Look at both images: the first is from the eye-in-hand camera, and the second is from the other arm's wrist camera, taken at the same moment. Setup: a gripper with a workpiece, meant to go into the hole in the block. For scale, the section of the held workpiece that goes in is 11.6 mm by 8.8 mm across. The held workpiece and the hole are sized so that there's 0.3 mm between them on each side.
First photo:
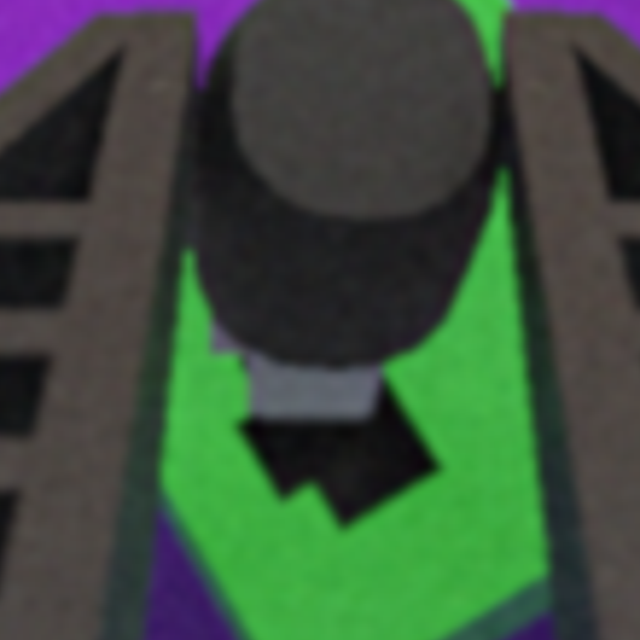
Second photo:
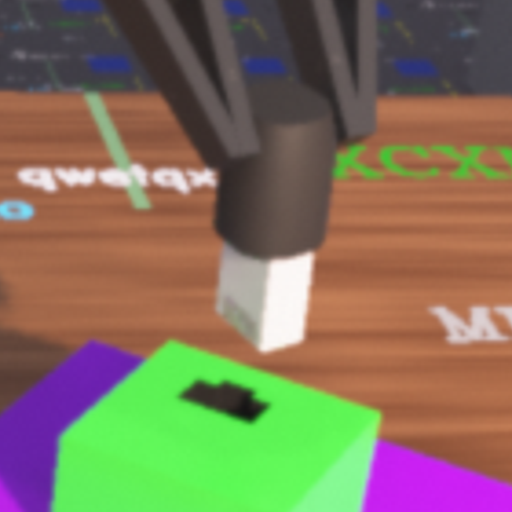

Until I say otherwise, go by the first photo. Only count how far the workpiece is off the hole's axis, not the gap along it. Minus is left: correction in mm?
1.7 mm
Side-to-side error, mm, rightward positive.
-1.7 mm
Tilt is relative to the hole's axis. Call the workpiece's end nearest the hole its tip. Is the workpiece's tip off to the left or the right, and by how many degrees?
The left, 5°
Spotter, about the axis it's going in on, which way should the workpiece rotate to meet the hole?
Counterclockwise
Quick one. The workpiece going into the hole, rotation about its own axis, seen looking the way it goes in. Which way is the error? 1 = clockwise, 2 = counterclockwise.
1
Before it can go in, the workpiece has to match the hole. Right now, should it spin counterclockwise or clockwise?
counterclockwise
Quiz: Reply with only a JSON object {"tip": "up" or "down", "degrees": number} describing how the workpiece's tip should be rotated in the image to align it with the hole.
{"tip": "up", "degrees": 2}
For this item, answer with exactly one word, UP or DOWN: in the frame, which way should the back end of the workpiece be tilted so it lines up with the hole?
DOWN
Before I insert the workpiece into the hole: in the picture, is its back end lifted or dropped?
Lifted
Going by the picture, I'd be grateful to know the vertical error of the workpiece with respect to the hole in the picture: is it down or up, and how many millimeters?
Up, 2.6 mm
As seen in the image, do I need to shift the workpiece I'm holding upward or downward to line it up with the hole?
downward
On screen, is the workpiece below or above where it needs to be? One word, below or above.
above
